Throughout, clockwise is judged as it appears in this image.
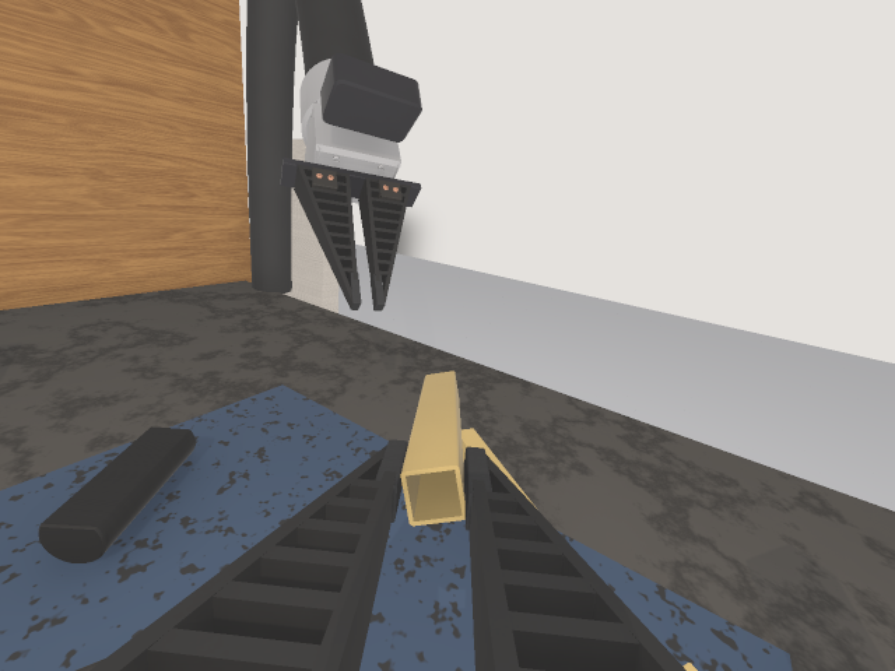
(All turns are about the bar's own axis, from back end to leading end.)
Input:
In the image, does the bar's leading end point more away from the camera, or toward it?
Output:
Away
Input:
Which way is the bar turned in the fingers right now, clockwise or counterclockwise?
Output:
Counterclockwise
